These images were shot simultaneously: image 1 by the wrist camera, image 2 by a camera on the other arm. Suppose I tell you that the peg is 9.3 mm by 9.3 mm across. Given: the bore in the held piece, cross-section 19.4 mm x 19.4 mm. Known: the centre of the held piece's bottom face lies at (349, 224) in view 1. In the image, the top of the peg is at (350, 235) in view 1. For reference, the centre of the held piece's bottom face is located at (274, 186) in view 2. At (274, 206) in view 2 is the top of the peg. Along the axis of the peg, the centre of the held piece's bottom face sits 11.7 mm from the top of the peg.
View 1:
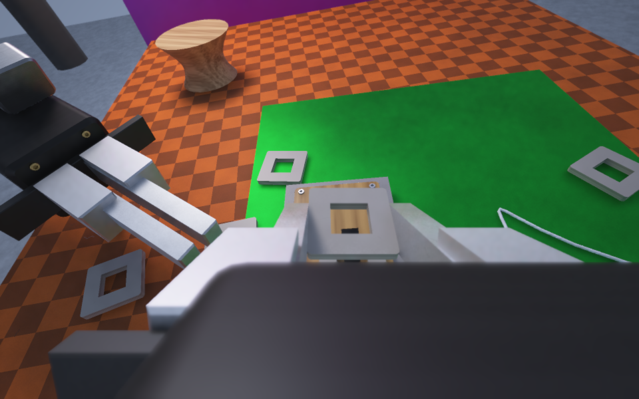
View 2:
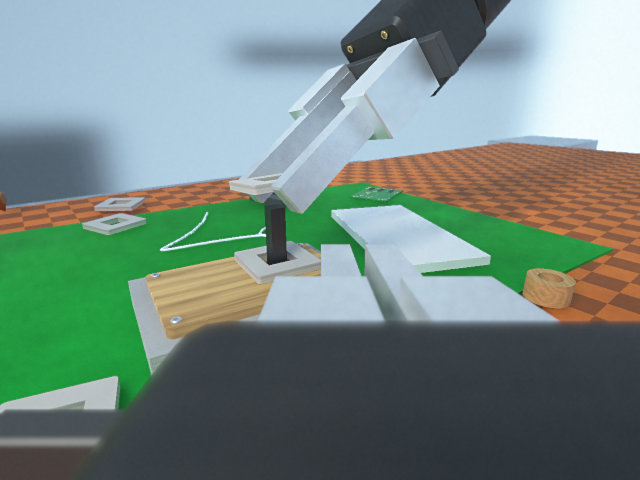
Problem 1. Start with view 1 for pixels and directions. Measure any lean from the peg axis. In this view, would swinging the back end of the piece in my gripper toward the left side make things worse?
No
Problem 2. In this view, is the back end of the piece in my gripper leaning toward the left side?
No
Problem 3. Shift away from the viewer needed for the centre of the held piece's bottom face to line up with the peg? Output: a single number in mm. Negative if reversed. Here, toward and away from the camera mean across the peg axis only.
0.7
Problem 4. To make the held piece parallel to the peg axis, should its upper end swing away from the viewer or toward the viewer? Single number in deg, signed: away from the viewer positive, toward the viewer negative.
-3
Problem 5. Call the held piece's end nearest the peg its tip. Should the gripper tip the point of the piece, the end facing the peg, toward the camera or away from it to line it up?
Away from it
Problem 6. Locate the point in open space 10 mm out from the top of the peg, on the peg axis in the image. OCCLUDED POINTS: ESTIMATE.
(349, 224)
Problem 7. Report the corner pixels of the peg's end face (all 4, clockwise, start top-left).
(341, 229), (358, 227), (359, 242), (342, 243)
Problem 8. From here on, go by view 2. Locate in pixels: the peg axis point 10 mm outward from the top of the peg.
(273, 189)
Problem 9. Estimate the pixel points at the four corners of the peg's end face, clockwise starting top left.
(264, 205), (278, 203), (285, 207), (270, 209)
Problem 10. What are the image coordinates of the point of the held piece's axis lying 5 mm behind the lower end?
(273, 178)
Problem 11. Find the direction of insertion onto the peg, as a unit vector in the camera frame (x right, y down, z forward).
[0.00, 0.94, 0.35]
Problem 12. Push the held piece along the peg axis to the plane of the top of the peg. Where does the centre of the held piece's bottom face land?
(275, 206)
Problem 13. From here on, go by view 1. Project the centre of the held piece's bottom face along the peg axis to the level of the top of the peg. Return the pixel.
(350, 236)
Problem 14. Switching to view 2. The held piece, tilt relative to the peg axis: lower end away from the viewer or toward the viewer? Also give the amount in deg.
toward, 5 degrees
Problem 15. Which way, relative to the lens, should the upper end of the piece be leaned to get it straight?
Toward the lens
